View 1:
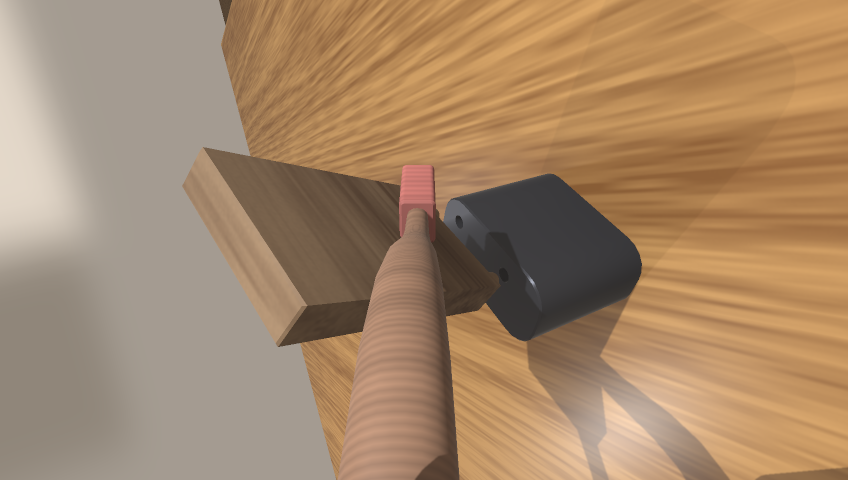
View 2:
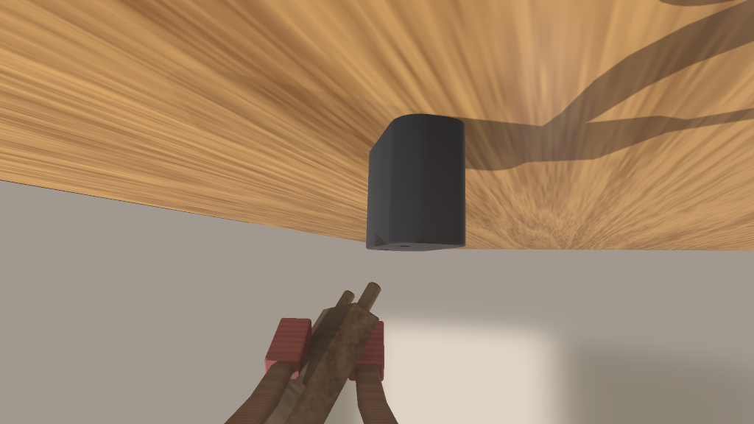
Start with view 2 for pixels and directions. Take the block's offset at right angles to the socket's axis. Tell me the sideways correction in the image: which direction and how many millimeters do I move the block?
Right, 10.2 mm

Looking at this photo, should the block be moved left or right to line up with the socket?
It should be moved right.

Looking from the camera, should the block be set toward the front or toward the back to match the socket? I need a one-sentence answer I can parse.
It should be set toward the back.

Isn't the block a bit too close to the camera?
Yes

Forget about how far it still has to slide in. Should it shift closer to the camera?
No

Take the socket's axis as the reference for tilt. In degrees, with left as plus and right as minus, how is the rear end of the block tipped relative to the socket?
+27°

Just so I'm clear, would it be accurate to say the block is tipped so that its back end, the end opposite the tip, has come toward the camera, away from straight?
Yes

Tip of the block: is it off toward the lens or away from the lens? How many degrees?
Away from the lens, 21°

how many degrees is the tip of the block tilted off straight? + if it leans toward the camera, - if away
-21°
